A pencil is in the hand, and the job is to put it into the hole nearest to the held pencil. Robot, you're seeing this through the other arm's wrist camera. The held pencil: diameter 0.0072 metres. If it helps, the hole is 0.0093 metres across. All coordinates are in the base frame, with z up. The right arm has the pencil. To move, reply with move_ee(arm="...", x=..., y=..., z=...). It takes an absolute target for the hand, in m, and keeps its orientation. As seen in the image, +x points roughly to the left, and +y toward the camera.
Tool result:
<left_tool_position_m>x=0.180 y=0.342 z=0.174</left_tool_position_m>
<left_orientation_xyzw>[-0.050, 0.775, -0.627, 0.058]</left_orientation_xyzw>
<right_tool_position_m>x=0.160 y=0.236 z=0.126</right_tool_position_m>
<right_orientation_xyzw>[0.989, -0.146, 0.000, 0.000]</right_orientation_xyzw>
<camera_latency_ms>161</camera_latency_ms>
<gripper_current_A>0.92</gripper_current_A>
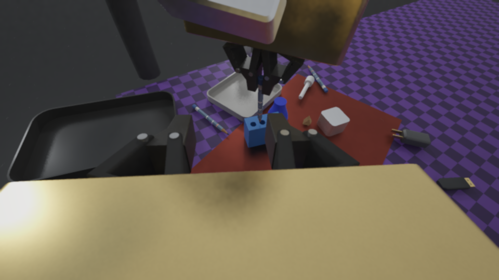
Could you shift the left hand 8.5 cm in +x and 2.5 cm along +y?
move_ee(arm="left", x=0.265, y=0.367, z=0.174)
